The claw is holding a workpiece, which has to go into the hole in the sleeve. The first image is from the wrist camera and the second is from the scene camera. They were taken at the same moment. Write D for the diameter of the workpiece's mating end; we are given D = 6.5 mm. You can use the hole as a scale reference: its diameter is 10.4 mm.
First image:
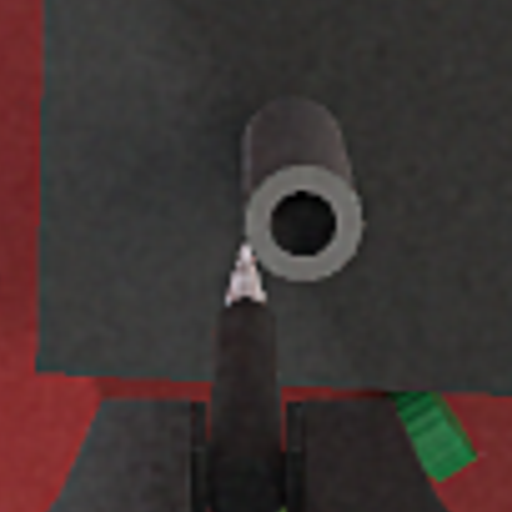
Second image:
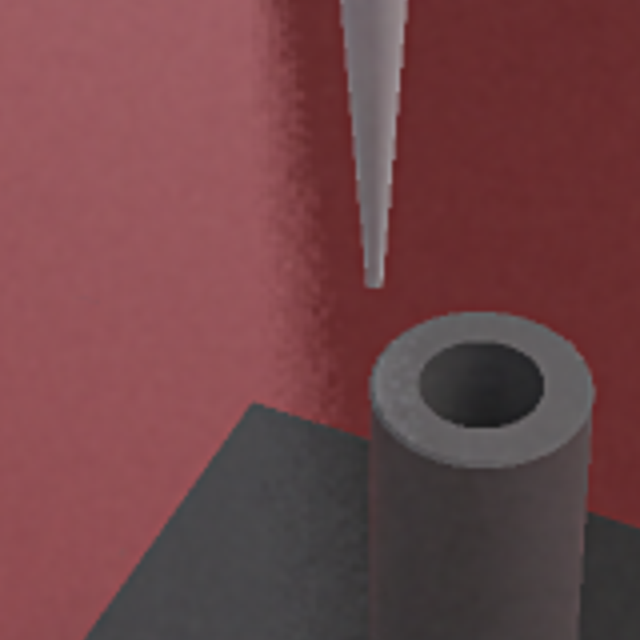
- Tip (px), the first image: (245, 248)
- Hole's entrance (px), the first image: (303, 224)
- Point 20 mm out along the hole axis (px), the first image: (307, 256)
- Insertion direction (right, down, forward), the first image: [0.00, -0.29, 0.96]
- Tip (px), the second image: (374, 283)
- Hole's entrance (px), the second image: (481, 384)
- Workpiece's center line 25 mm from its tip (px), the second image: (373, 34)
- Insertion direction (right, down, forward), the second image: [-0.01, 0.74, 0.67]
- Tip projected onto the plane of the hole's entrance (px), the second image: (374, 367)
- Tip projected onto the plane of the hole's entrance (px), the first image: (245, 233)
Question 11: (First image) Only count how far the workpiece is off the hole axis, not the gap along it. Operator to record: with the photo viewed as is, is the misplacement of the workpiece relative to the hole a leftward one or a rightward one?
Leftward
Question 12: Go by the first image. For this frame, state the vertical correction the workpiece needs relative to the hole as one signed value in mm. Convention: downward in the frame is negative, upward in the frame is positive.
+1.4 mm
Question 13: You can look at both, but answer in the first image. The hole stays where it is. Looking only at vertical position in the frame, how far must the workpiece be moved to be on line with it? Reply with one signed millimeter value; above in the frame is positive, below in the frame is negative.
+1.4 mm
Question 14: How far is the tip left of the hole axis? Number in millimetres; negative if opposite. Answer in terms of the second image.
8.8
